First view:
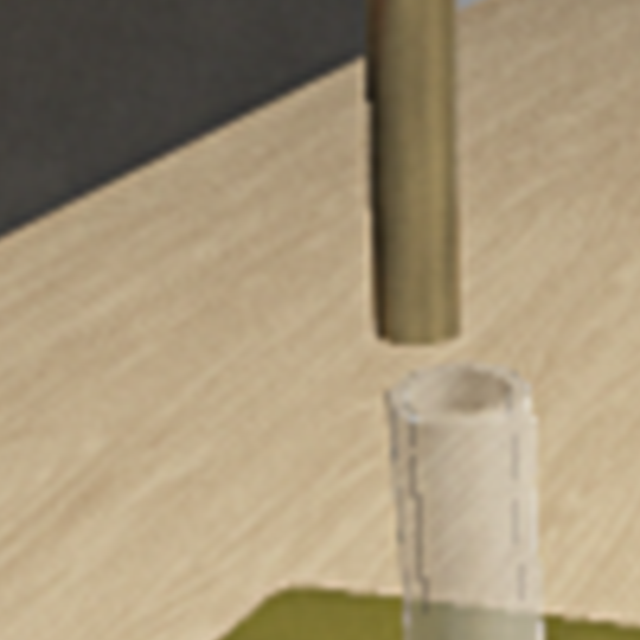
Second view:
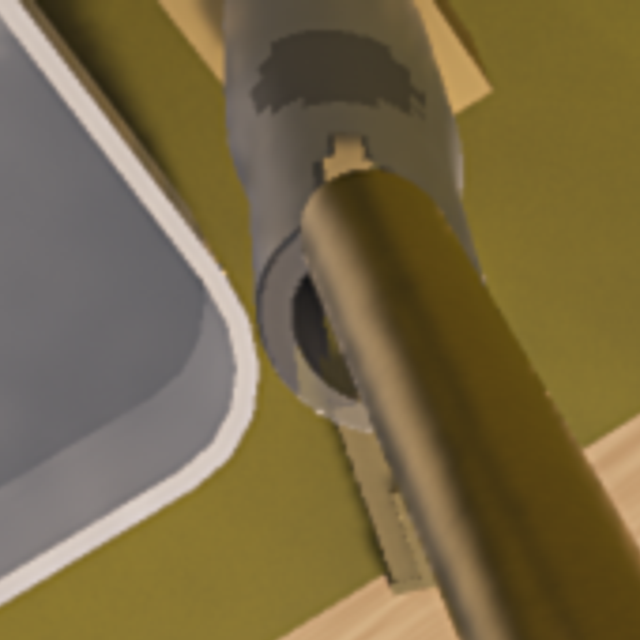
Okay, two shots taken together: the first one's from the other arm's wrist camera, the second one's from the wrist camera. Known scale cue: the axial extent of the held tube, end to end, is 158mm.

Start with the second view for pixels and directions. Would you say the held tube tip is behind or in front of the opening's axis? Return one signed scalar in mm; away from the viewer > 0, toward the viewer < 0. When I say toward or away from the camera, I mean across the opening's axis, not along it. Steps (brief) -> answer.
The second view: tip at (378, 244), opening at (379, 328)
The first view: tip at (416, 331), opening at (458, 390)
Let g be the gap along the axis, d the offset away from the second view's camera, and s the offset to the right in the second view
s ≈ 1.0 mm
In the second view it looks -5.8 mm out along the axis: 0.32 g + 0.95 d - 0.01 s = -5.8
In the first view it looks 7.4 mm out along the axis: 0.91 g - 0.31 d + 0.29 s = 7.4
Solving: g = 5.1 mm, d = -7.8 mm
Answer: -7.8
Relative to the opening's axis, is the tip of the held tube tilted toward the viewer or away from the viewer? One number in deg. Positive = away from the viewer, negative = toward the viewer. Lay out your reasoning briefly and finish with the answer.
Tip at (378, 244)
50 mm back along its center line: (505, 502)
If it were straight, that would be at (431, 523)
The difference has a component of 15.2 px toward the viewer
At about 16.96 px/mm, that's 15.2 / 16.96 = 0.9 mm
Its back end leans asin(0.9 / 50) = 1° that way, so its tip points away from the viewer
Answer: 1
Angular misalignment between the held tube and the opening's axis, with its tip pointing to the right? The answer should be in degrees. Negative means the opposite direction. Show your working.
Tip at (378, 244)
50 mm back along its center line: (505, 502)
If it were straight, that would be at (431, 523)
The difference has a component of 77.0 px to the right
At about 18.58 px/mm, that's 77.0 / 18.58 = 4.1 mm
Its back end leans asin(4.1 / 50) = 5° that way, so its tip points to the left
Answer: -5
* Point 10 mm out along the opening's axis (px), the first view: (454, 312)
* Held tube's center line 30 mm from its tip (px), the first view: (411, 80)
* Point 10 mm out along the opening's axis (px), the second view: (387, 374)
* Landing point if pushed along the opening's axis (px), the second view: (374, 223)
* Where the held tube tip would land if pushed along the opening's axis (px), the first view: (419, 371)
